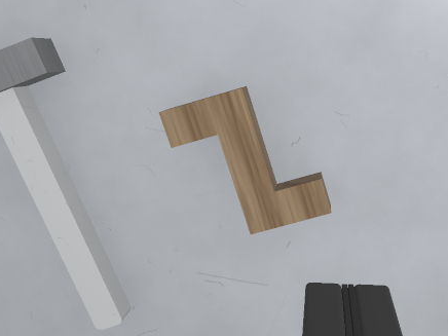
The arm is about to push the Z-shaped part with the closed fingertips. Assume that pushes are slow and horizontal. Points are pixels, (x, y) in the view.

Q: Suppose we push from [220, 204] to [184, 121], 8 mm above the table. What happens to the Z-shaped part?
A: It slides, and turns clockwise by about 20° (seen from above).
